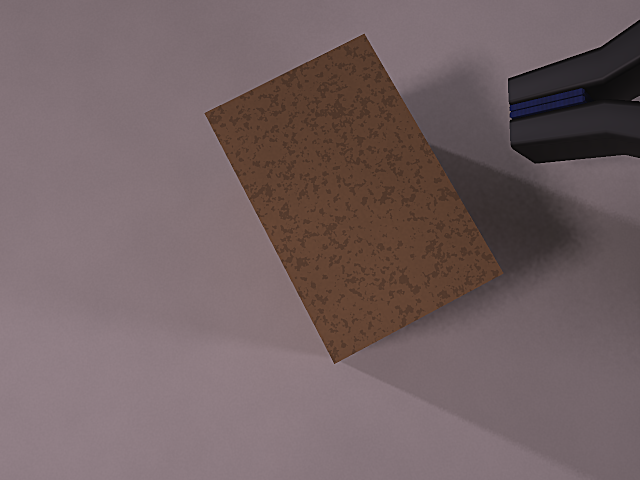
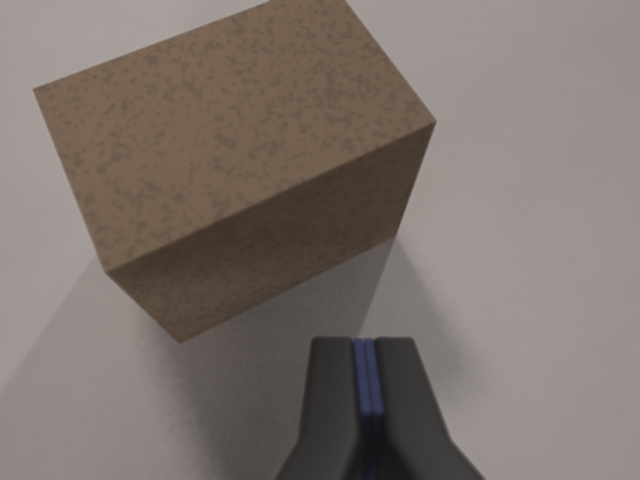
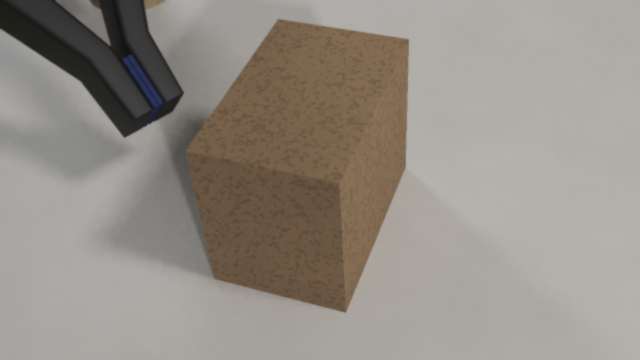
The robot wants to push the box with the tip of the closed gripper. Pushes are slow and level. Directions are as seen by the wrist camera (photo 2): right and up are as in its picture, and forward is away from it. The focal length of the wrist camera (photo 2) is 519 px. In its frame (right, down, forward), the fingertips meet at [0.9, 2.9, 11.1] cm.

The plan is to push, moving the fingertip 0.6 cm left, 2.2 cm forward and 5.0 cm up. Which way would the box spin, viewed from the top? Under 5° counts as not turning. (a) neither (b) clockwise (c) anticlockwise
c

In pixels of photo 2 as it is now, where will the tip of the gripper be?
[329, 156]

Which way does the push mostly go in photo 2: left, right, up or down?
up

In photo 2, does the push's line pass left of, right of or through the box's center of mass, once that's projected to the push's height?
Right of it
